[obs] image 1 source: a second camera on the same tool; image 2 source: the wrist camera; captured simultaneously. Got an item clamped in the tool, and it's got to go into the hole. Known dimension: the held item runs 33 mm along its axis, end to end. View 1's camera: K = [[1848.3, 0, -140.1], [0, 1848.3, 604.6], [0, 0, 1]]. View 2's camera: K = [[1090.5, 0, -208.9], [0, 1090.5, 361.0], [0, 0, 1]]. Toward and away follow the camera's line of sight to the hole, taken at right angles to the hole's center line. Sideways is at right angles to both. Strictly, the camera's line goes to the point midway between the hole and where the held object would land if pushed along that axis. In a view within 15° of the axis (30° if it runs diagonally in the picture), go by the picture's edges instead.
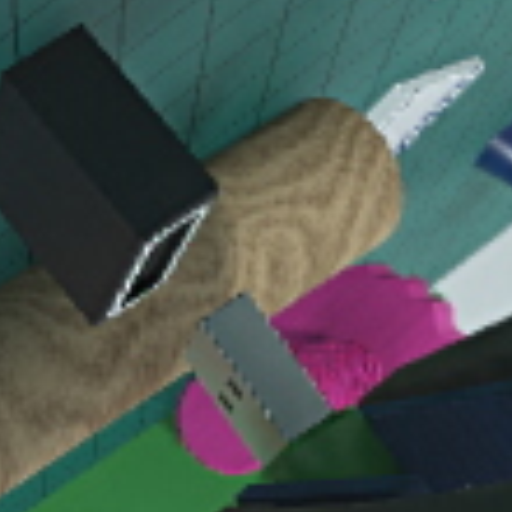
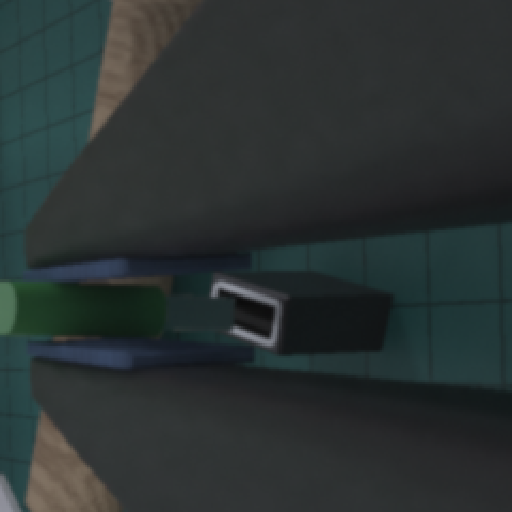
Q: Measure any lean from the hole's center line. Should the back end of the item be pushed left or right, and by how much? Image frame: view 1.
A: Right, 3.8°
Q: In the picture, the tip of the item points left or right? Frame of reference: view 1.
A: right
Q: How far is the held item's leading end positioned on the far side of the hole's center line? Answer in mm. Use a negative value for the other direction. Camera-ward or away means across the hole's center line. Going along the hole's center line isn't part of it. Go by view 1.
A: -1.1
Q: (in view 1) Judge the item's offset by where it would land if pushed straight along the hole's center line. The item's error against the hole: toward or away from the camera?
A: Toward
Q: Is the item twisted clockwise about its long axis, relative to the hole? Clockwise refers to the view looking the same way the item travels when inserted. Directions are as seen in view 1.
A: no
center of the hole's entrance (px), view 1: (156, 263)
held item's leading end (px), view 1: (212, 323)
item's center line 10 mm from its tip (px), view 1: (284, 423)
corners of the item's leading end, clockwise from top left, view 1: (198, 320), (246, 288), (225, 326), (181, 356)
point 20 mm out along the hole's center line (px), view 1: (312, 450)
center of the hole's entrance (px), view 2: (243, 312)
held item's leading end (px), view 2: (207, 314)
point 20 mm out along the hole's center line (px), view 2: (122, 316)
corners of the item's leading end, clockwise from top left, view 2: (182, 299), (235, 297), (234, 330), (181, 330)
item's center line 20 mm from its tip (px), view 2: (77, 310)
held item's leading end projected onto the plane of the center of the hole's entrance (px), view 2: (249, 313)
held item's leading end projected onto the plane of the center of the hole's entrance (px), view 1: (158, 258)
